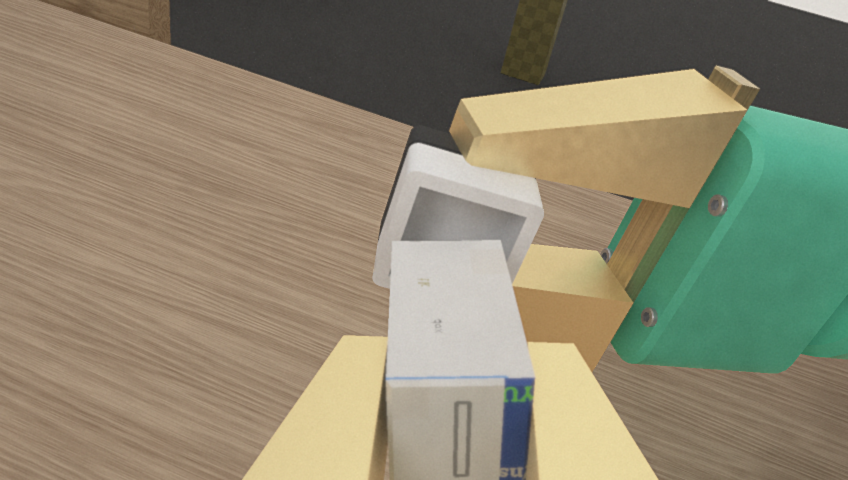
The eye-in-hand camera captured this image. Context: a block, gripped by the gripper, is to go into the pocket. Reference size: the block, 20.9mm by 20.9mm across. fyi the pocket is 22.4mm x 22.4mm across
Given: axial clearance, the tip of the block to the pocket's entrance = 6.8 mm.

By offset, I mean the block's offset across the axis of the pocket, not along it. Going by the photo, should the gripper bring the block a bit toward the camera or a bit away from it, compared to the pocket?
A bit toward the camera, 4.6 mm.
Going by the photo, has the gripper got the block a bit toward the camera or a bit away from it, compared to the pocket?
A bit away from the camera, 4.6 mm.
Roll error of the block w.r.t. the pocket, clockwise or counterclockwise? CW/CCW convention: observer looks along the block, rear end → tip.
Counterclockwise
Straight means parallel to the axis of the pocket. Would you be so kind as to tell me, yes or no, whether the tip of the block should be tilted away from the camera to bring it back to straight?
No
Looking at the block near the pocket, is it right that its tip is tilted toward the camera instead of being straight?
No
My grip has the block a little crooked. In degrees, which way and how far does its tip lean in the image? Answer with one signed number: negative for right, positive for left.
3°
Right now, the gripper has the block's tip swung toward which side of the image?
Left
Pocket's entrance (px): (455, 247)
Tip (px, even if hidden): (445, 285)
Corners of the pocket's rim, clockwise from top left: (419, 186), (526, 217), (488, 302), (388, 275)
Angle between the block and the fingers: 12°
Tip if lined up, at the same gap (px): (456, 266)
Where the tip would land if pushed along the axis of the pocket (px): (445, 266)
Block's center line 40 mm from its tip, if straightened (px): (445, 438)
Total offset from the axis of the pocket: 5.0 mm
